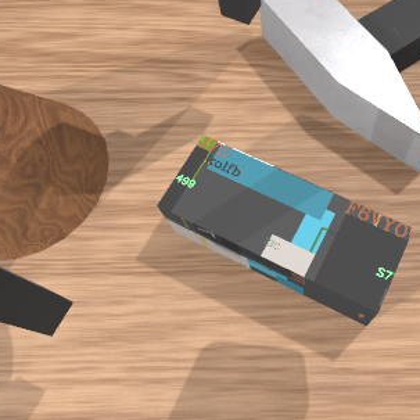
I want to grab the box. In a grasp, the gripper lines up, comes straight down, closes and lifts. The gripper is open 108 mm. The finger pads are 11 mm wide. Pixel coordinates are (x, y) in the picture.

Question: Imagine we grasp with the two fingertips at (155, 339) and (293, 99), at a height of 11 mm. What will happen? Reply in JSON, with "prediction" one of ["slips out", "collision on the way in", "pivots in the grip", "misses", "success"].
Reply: {"prediction": "success"}
